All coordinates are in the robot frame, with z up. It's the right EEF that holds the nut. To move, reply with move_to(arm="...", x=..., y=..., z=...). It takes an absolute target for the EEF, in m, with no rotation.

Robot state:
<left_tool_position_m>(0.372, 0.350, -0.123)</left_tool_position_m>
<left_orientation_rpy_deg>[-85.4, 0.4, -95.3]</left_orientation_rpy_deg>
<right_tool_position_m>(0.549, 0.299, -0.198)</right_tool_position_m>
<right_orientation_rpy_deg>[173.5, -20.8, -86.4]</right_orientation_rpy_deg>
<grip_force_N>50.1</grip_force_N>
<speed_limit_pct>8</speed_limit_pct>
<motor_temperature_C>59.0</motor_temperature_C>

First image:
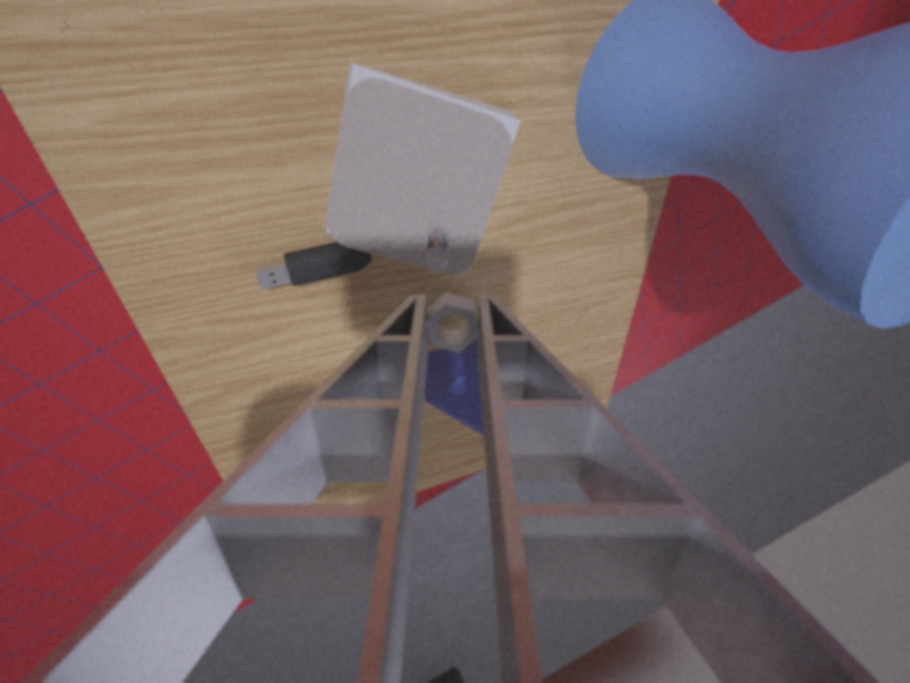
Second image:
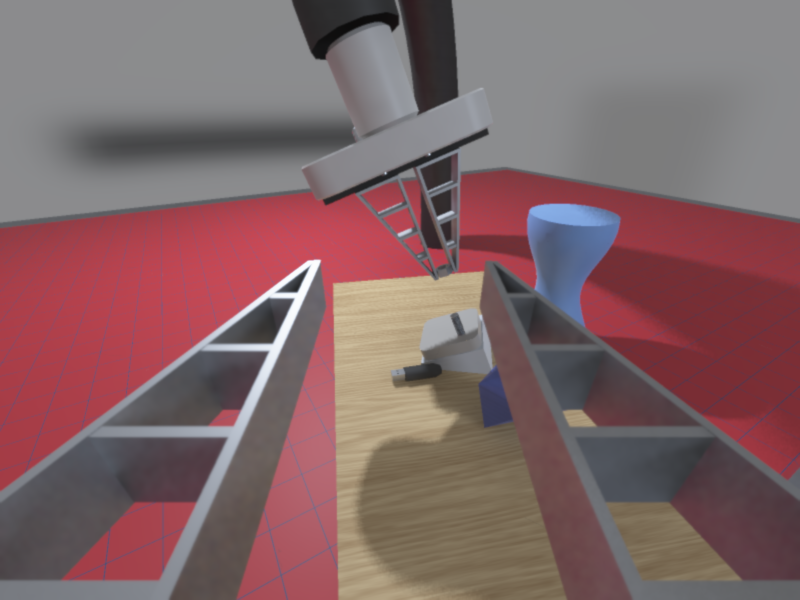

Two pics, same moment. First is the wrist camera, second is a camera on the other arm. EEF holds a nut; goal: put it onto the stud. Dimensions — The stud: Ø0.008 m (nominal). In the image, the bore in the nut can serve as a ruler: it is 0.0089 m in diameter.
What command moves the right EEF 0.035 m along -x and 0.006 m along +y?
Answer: move_to(arm="right", x=0.514, y=0.305, z=-0.198)
